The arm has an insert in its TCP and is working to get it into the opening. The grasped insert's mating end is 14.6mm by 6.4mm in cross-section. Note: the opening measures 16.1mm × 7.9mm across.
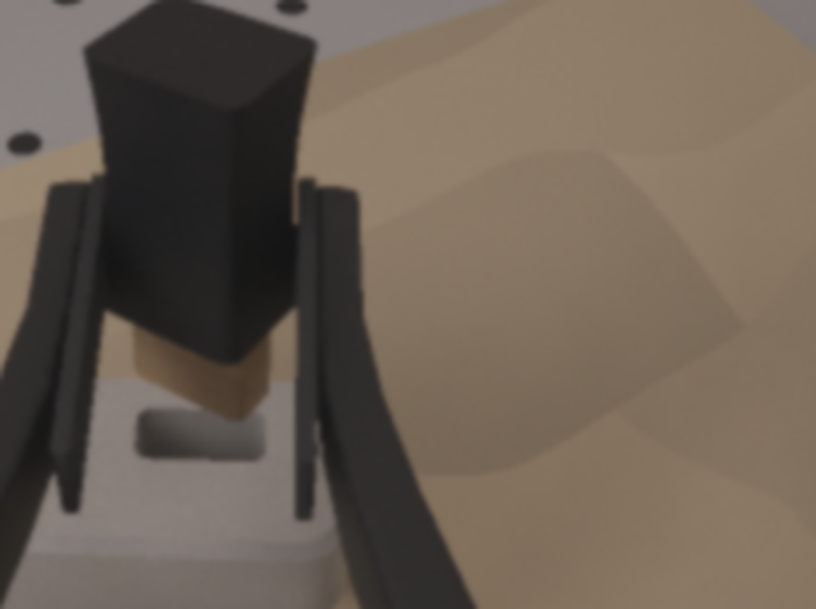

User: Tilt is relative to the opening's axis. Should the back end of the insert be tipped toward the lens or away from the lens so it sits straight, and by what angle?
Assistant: Toward the lens, 7°
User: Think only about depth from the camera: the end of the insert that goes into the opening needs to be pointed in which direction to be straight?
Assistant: Away from the camera
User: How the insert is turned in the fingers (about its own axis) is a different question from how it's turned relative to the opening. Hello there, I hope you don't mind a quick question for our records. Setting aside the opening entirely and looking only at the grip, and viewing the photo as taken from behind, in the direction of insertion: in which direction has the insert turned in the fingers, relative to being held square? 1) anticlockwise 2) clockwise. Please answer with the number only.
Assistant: 2
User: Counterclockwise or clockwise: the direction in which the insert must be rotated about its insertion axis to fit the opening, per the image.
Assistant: counterclockwise
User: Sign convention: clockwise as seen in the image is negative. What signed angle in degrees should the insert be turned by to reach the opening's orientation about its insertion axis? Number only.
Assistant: 32
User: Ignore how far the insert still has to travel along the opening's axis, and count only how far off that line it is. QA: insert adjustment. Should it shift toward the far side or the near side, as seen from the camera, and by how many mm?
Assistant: Far side, 7 mm
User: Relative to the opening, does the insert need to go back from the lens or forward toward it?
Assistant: Back from the lens, 7 mm.
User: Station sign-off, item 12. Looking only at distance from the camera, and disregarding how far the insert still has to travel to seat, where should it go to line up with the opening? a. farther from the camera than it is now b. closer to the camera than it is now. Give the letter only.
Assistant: a
